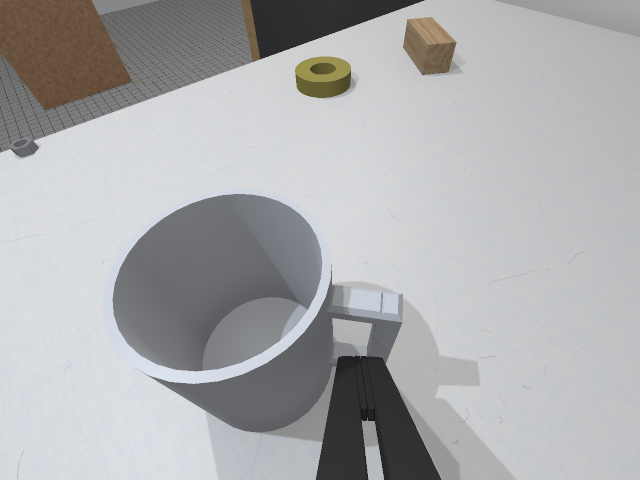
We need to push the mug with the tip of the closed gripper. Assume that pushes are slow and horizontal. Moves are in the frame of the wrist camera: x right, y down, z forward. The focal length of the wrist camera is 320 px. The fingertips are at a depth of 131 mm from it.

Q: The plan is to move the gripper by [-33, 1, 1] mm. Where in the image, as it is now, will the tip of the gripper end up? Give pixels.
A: [279, 362]

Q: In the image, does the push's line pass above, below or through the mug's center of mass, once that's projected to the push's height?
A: Below it

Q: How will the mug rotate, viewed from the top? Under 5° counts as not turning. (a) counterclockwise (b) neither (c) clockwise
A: c

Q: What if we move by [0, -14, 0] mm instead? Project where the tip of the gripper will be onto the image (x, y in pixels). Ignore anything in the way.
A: [360, 326]
